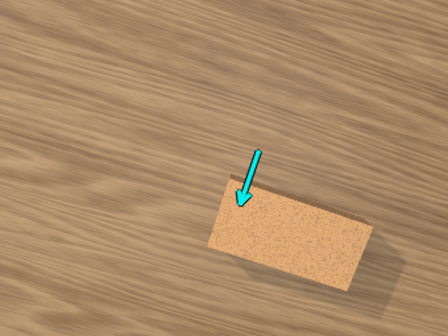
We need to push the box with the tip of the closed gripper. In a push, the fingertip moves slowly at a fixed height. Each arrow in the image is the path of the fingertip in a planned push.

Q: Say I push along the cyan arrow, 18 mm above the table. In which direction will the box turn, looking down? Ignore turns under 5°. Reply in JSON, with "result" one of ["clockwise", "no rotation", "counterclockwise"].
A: {"result": "counterclockwise"}
